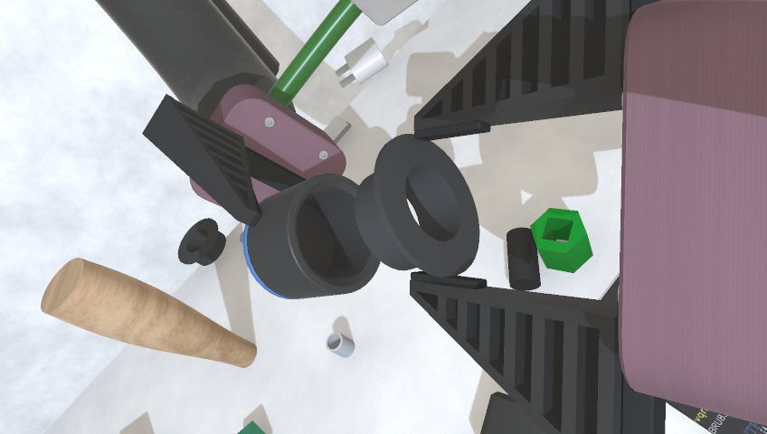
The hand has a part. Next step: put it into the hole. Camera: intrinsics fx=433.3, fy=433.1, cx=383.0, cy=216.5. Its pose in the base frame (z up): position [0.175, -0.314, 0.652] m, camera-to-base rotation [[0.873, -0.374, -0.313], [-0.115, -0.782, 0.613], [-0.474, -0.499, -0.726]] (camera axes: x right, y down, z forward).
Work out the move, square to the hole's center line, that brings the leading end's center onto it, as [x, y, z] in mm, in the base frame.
[-1.4, -1.1, 3.1]
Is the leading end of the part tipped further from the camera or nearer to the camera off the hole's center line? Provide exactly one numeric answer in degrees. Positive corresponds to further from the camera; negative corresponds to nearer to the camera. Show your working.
If it were straight, the part would be seen about 47° from end-on
It's seen about 50° from end-on
Its rear end leans 50 - 47 = 3° further from the camera, so its leading end points nearer to the camera
Final answer: -3
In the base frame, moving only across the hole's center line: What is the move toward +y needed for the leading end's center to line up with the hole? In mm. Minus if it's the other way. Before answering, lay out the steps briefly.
Move toward the bottom of the picture ≈ -0.8 mm, along [-0.13, -0.79, -0.60]
Move further from the camera ≈ -3.5 mm, along [0.42, 0.50, -0.76]
y: -0.8 × -0.79 + -3.5 × 0.5 = -1.1 mm
Final answer: -1.1
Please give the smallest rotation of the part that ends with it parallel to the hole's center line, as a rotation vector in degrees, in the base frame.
[3, 2, -7]
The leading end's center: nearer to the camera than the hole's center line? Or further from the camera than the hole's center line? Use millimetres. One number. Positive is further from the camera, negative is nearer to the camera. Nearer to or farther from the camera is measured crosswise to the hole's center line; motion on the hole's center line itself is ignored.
3.5
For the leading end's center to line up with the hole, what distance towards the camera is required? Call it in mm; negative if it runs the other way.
3.5
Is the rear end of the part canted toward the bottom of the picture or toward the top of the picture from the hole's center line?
Up
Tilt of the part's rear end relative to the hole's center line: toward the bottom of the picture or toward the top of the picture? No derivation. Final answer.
Up
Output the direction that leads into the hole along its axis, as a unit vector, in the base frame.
[-0.90, 0.35, -0.27]
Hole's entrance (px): [340, 232]
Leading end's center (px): [394, 220]
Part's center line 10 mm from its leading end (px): [415, 210]
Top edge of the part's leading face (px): [376, 173]
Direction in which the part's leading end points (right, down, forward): [-0.68, 0.32, 0.66]
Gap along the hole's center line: 24.5 mm
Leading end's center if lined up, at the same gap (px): [386, 219]
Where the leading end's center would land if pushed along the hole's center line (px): [347, 232]
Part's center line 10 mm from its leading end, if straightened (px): [416, 214]
